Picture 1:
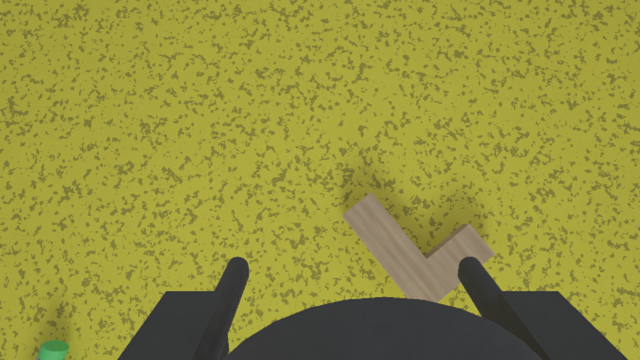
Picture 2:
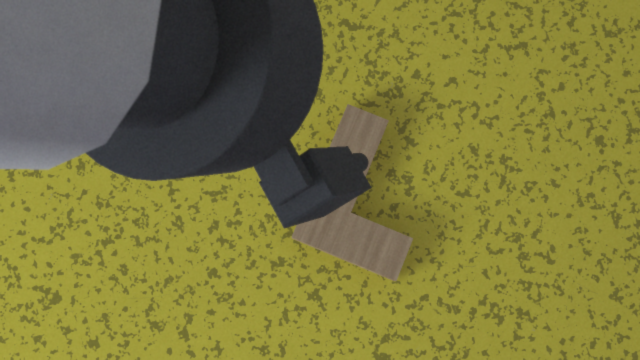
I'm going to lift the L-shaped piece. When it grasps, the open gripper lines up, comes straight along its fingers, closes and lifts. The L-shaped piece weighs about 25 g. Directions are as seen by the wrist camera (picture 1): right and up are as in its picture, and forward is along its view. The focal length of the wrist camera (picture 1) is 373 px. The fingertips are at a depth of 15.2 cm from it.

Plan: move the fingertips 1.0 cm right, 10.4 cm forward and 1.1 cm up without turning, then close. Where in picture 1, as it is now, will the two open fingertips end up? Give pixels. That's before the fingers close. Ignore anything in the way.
(292, 217) and (416, 216)

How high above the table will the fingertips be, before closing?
1.2 cm

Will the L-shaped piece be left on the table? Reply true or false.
true
